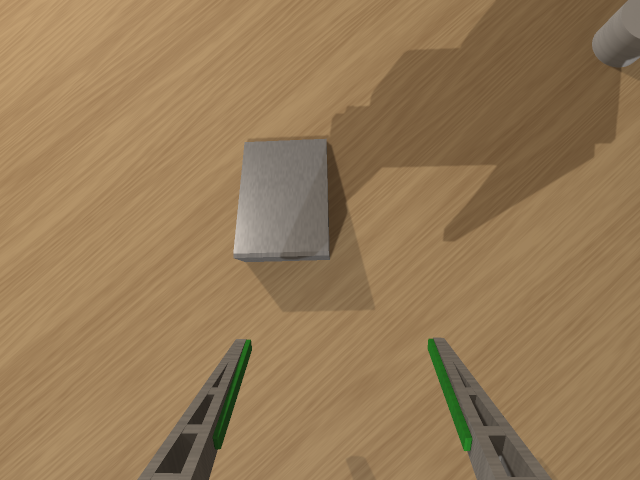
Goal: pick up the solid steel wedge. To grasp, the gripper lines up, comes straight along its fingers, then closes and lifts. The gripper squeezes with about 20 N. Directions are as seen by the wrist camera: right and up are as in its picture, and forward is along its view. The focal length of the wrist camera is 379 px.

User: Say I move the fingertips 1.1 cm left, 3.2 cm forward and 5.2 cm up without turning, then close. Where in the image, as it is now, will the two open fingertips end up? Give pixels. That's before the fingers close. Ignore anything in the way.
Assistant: [241, 213] and [384, 210]

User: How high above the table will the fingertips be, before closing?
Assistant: 2.2 cm

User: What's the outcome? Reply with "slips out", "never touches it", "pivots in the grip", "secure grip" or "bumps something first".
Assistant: never touches it
